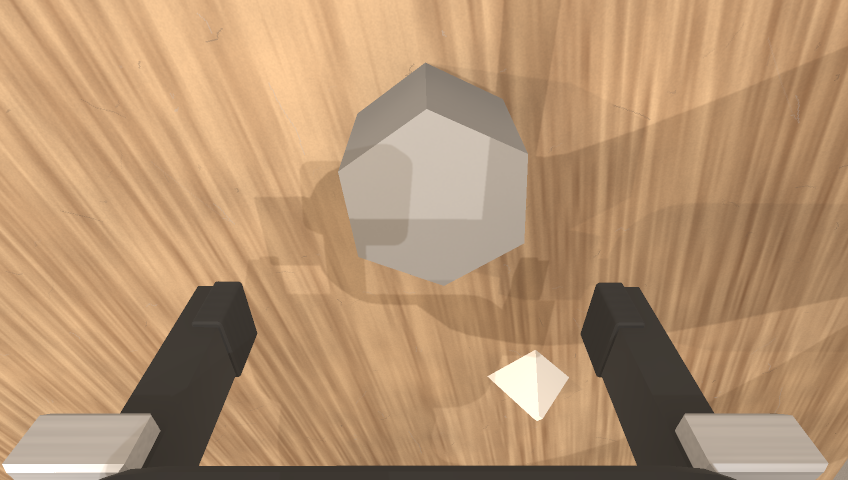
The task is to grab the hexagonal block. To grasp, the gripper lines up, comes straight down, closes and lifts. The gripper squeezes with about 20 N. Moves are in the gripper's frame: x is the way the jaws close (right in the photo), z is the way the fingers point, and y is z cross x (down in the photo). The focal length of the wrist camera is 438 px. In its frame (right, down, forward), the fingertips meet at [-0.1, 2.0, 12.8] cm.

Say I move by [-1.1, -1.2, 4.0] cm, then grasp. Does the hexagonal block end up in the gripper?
Yes.

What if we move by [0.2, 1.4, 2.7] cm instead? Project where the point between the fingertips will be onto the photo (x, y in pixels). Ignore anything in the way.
[426, 283]

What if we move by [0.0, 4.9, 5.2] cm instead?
[419, 305]

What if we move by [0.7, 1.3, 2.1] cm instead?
[440, 293]

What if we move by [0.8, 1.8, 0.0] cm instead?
[443, 350]
